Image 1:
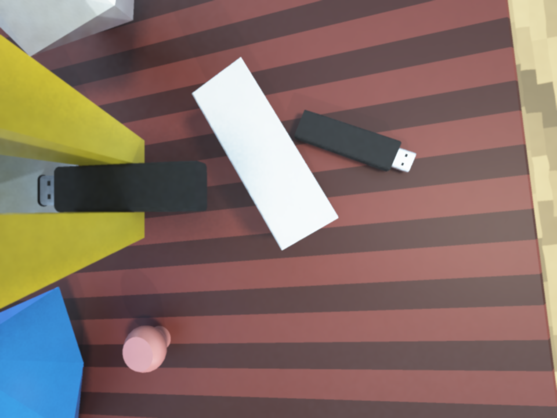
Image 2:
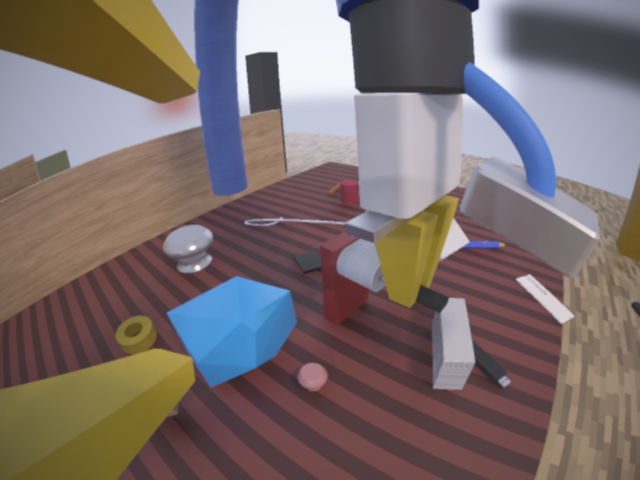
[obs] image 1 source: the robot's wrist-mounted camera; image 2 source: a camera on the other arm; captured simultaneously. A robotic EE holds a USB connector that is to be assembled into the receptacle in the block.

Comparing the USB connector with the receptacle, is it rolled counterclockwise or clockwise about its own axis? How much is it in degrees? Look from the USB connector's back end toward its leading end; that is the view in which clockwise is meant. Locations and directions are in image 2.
0°
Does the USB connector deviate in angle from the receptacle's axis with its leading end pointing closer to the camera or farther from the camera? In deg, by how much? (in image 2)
0°
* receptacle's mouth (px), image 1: (43, 190)
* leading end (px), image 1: (44, 190)
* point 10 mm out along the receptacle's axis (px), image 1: (72, 190)
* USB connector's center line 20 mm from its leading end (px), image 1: (104, 189)
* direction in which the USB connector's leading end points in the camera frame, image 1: [-0.98, 0.01, 0.20]
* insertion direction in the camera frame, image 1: [-0.98, 0.00, 0.20]
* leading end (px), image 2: (382, 276)
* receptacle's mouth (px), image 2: (382, 276)
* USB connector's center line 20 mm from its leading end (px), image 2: (407, 288)
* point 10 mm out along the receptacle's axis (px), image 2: (394, 282)
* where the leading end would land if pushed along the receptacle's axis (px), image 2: (382, 276)
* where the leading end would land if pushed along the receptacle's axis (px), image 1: (43, 190)
